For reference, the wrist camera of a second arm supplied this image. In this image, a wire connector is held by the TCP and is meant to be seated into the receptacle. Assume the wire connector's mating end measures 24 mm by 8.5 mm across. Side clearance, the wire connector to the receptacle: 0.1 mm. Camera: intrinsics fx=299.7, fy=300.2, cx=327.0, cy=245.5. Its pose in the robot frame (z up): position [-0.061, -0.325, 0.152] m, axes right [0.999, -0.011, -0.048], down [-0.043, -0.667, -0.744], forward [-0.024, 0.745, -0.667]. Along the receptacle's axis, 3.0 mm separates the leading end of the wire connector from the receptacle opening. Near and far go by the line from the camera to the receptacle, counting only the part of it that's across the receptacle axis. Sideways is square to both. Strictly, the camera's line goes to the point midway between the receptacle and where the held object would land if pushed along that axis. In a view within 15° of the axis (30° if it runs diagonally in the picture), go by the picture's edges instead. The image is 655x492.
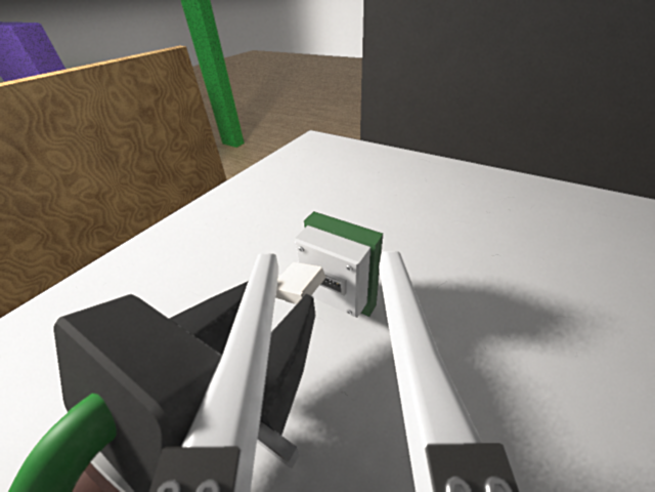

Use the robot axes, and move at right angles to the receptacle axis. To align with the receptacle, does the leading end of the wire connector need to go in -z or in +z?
-z
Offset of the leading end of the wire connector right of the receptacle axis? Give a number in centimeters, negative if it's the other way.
-1.25
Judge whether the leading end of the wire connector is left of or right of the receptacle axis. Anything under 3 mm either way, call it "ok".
Left
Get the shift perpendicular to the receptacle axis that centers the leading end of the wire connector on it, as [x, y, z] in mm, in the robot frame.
[7.6, -4.7, -9.7]
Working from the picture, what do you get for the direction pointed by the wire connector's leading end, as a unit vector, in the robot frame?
[0.52, 0.85, 0.00]
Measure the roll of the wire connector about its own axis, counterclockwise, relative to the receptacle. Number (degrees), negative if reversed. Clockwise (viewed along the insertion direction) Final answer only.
16.3
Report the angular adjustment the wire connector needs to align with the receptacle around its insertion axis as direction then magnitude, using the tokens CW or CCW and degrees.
CW 16.3
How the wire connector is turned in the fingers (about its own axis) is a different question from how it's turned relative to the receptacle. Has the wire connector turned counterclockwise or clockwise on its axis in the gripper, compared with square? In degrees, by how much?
Counterclockwise, 16.3°
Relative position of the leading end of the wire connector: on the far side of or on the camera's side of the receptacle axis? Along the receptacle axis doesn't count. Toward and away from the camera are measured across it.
Camera's side
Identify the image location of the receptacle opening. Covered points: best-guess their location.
(324, 281)
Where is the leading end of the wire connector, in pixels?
(309, 269)
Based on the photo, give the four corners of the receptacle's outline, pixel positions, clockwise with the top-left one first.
(308, 270), (340, 284), (341, 293), (309, 279)
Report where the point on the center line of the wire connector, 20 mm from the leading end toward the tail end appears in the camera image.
(290, 291)
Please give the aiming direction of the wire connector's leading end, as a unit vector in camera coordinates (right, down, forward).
[0.51, -0.59, 0.63]
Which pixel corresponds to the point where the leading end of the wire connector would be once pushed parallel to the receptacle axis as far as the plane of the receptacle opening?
(311, 266)
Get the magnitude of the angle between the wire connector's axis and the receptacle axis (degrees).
0.5°
